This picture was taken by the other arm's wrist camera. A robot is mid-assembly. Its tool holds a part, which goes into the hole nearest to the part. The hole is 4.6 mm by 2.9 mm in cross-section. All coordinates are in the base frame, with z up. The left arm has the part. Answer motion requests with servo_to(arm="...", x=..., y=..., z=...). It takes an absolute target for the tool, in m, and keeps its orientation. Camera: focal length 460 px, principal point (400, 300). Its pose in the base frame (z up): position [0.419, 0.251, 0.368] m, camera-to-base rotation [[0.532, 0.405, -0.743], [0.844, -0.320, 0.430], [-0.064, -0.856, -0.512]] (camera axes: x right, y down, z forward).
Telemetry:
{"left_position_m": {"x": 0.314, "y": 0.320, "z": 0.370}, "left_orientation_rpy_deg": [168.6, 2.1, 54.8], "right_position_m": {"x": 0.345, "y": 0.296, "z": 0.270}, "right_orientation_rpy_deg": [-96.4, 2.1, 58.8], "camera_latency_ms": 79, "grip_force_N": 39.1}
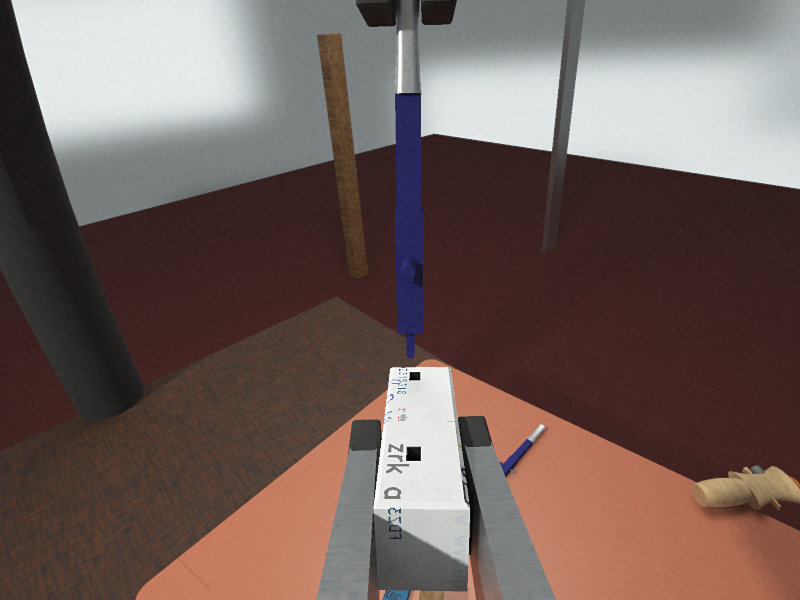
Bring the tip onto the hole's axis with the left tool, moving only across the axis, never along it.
servo_to(arm="left", x=0.315, y=0.321, z=0.370)
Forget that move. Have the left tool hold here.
servo_to(arm="left", x=0.314, y=0.320, z=0.370)
